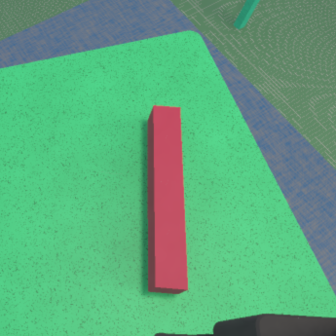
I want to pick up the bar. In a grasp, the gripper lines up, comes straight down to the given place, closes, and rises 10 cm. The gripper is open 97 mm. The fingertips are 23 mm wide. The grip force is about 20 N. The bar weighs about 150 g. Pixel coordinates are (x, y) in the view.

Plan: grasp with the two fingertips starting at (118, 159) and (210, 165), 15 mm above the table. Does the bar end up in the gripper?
Yes
